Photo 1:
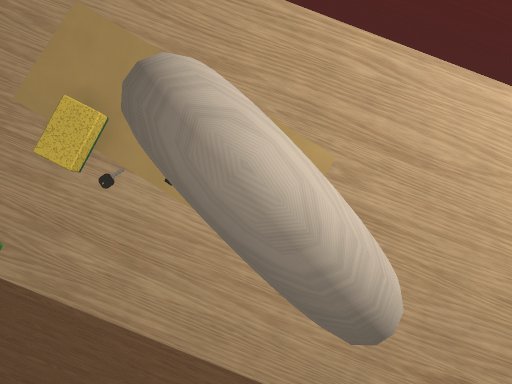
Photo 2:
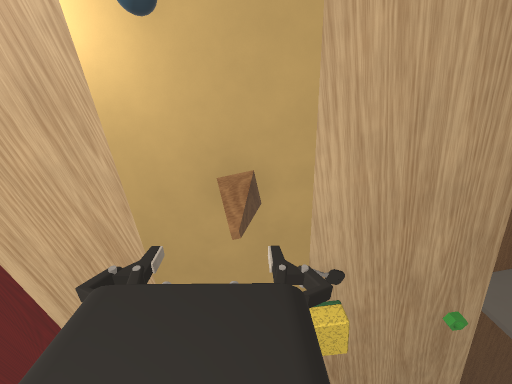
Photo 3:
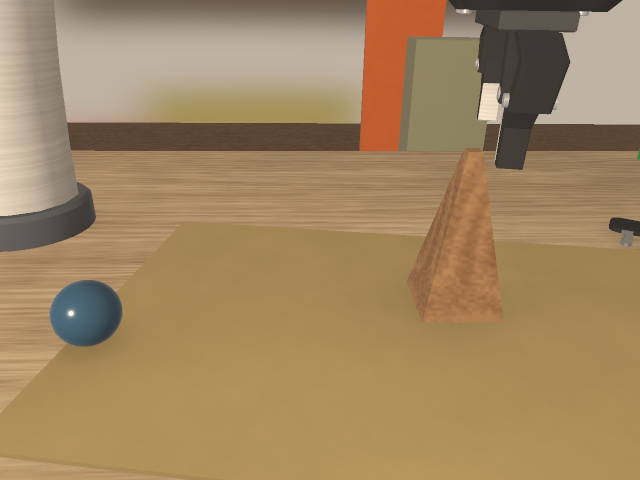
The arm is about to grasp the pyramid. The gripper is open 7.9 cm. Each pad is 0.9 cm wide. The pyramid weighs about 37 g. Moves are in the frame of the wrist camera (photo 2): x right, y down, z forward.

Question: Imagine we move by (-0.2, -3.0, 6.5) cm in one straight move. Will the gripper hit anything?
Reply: Yes.
